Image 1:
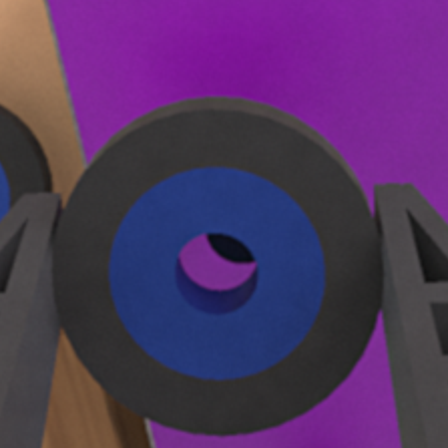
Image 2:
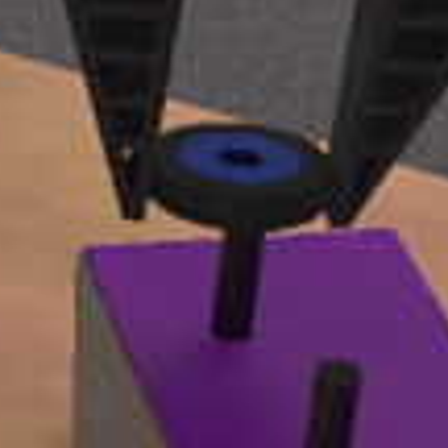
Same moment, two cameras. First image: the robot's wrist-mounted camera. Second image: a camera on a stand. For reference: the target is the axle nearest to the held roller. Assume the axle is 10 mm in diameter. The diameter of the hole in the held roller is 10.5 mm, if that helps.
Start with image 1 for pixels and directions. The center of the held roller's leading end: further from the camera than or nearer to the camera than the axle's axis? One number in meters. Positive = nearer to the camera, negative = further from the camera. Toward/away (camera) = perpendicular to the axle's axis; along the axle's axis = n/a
-0.0018
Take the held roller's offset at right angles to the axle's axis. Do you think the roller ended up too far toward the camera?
No
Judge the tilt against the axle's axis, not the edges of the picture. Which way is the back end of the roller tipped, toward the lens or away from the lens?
Toward the lens
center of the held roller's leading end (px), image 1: [218, 251]
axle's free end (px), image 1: [242, 230]
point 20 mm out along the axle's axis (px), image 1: [241, 300]
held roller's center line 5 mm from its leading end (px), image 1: [217, 263]
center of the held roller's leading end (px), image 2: [236, 195]
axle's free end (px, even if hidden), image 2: [248, 202]
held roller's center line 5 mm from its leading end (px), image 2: [238, 174]
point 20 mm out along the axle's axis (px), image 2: [258, 126]
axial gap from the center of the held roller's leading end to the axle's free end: 0.0029 m
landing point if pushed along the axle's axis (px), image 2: [235, 205]
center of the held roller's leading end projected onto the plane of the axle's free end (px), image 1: [219, 241]
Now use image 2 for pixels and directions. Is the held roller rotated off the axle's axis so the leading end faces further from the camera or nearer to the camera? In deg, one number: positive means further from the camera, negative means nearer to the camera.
-7
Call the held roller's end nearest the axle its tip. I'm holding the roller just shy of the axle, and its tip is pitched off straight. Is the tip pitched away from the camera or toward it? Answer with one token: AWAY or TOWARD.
TOWARD
